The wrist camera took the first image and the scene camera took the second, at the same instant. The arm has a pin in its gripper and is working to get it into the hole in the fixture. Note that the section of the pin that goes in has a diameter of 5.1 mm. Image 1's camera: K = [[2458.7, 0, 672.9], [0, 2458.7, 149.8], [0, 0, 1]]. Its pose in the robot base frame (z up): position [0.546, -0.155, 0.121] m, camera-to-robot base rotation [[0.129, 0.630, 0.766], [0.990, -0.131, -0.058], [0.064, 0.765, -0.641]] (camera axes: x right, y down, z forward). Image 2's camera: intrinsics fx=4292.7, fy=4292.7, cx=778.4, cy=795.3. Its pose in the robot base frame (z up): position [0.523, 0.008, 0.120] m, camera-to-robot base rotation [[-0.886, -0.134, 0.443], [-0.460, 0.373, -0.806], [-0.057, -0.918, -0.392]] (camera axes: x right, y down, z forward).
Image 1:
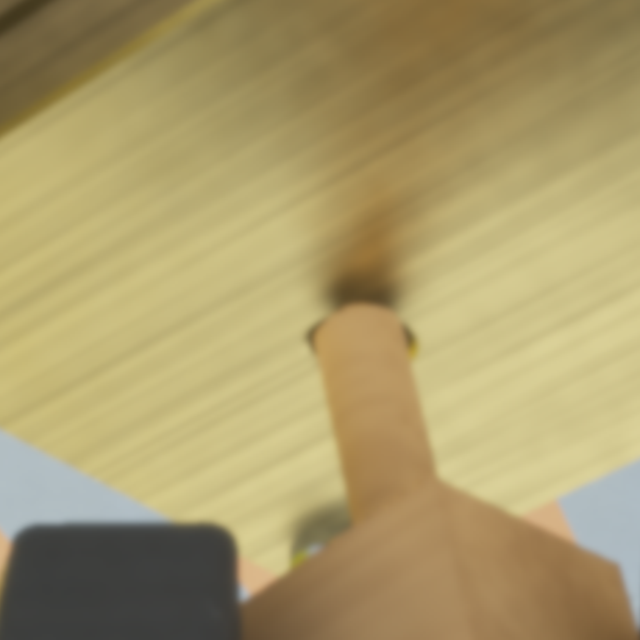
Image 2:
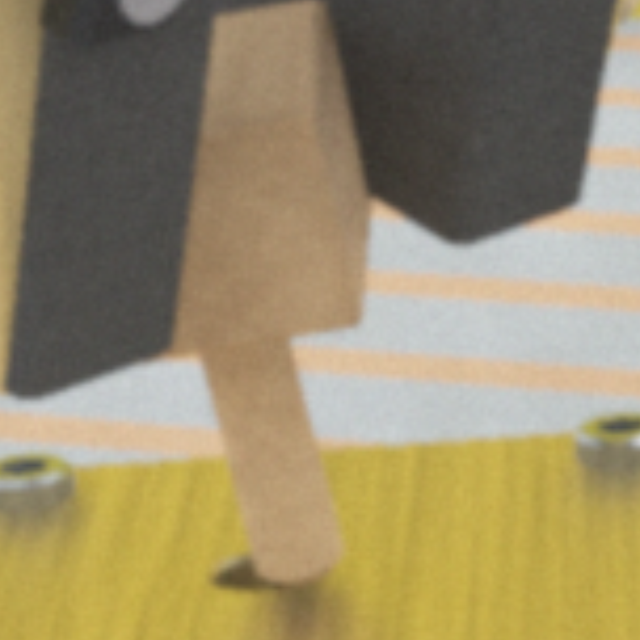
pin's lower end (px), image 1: (355, 322)
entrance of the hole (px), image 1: (360, 346)
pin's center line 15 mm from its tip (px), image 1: (405, 541)
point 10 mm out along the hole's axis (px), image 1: (357, 492)
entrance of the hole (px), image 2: (264, 570)
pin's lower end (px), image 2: (303, 570)
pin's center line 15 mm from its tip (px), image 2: (242, 338)
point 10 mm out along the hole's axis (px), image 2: (246, 404)
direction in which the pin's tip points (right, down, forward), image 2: [0.17, 0.83, 0.53]
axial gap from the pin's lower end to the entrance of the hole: 0.5 mm
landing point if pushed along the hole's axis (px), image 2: (304, 578)
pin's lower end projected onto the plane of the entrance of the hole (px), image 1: (355, 315)
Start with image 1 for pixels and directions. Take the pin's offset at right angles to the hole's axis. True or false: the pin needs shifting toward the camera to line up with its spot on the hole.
False
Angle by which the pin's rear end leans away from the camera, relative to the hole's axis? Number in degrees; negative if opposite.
-1
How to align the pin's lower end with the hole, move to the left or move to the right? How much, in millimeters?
0.3 mm right
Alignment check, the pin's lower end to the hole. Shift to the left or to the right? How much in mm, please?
0.3 mm right
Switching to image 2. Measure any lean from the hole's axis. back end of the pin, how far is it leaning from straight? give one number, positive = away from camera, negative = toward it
-8°
